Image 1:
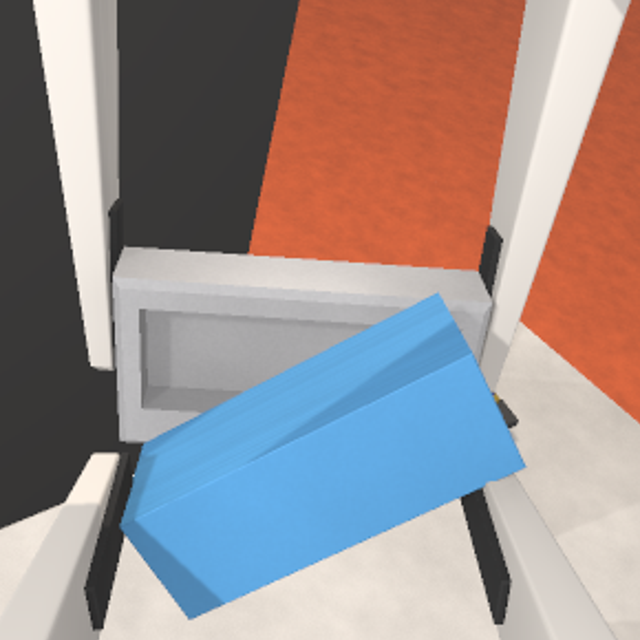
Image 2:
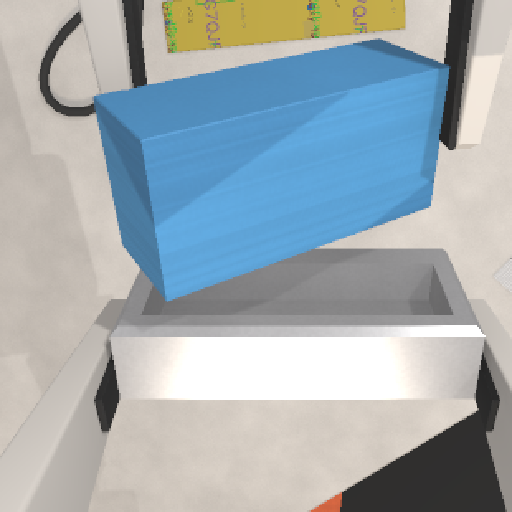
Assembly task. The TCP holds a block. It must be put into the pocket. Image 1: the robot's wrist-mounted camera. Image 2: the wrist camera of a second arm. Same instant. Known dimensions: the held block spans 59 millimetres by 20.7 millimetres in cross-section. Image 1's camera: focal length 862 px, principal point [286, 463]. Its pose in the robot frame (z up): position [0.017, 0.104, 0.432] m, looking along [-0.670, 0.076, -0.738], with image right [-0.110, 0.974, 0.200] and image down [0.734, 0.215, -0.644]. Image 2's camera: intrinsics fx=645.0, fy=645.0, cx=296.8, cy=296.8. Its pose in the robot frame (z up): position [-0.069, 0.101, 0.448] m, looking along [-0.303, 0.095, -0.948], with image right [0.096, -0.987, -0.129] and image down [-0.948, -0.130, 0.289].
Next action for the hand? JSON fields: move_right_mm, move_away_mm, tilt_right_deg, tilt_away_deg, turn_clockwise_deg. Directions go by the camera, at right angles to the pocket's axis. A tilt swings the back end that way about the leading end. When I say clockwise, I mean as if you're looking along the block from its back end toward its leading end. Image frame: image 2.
{"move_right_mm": 2.8, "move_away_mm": -2.2, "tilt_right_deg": 0, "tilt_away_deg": 8, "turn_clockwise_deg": 33}
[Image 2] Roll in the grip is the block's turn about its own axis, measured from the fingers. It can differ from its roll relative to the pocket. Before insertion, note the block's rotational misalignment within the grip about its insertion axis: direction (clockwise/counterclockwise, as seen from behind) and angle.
Counterclockwise, 27°
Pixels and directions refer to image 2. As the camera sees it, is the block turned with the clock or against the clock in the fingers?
against
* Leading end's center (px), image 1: [312, 417]
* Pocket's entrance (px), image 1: [297, 370]
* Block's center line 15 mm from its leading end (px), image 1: [315, 455]
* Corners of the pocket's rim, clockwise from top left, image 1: [138, 308], [462, 330], [441, 427], [141, 408]
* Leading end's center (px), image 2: [283, 225]
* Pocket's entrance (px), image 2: [297, 287]
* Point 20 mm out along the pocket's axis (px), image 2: [297, 195]
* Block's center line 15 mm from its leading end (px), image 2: [282, 156]
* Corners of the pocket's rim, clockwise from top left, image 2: [161, 263], [433, 263], [453, 315], [140, 315]
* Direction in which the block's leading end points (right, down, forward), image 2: [0.00, 0.79, 0.61]
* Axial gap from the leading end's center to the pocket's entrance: 12.9 mm
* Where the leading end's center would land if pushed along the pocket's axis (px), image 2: [284, 282]
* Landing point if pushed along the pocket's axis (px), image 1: [310, 381]
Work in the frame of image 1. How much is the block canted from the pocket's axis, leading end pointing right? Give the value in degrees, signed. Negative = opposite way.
-1
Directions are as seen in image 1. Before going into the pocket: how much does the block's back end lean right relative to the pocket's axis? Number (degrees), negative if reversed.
1
